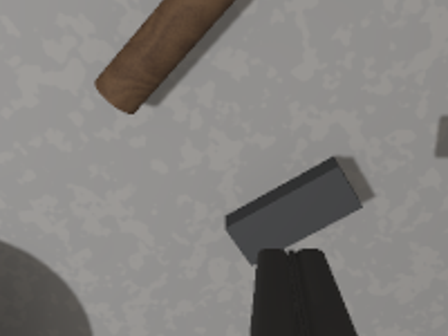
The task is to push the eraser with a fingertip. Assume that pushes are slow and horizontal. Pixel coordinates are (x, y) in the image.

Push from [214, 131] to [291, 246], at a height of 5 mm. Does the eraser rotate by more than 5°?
Yes
